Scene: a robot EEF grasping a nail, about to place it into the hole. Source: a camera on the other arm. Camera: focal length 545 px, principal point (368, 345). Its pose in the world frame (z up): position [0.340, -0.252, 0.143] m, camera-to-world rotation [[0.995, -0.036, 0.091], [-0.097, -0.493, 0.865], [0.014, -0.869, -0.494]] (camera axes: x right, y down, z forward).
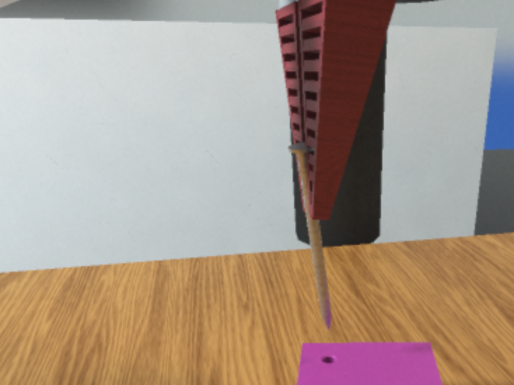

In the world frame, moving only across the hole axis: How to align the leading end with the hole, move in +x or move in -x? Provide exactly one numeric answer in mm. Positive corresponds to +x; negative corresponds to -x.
-0.1
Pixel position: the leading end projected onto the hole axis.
(328, 329)
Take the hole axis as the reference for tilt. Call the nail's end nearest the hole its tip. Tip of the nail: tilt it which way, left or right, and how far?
6° to the left
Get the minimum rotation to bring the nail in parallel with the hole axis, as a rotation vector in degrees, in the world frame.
[-5, 6, 0]
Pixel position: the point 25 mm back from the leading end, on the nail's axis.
(320, 271)
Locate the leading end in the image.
(328, 329)
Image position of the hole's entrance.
(329, 359)
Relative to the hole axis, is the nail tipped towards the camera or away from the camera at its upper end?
Towards
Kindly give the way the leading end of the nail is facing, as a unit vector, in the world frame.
[0.10, 0.08, -0.99]
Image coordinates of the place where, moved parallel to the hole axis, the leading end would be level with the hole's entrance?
(329, 359)
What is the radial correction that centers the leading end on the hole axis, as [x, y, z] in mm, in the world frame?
[-0.1, 0.1, 0.0]
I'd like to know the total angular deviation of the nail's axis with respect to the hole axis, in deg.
7
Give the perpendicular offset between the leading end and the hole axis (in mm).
0.2
